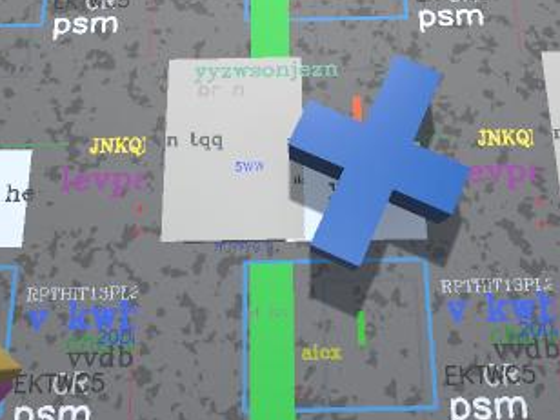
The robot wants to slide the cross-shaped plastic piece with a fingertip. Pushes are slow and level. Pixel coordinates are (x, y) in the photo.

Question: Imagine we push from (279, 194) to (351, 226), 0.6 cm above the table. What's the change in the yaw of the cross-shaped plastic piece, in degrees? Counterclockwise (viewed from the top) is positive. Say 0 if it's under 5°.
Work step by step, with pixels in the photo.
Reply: In the photo, it goes mostly right.
The center of mass is at (375, 163). Projected to the push's height, it's at (373, 167).
The push's line passes below the center of mass.
Pushing right, below the center of mass, turns it counterclockwise.
Answer: 23
